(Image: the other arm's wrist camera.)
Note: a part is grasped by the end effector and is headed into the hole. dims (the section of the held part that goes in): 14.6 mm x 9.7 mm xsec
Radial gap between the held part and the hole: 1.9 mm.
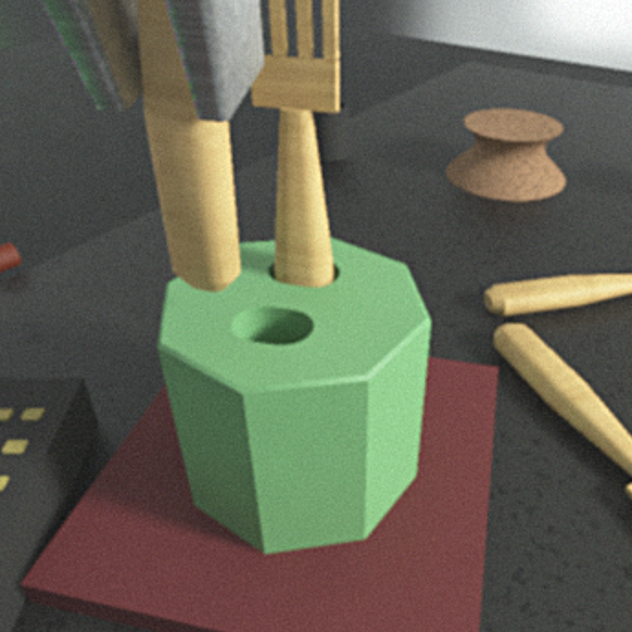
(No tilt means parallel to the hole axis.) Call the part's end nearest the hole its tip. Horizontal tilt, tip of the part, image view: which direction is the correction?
Right

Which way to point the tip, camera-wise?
Toward the camera.

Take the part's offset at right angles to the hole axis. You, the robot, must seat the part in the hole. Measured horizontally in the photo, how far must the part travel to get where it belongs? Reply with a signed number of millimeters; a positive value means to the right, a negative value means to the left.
+12.7 mm

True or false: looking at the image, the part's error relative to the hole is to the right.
False

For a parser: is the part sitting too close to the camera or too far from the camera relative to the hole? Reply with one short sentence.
It is too far from the camera.

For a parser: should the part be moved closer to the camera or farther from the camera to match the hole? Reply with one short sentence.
It should be moved closer to the camera.
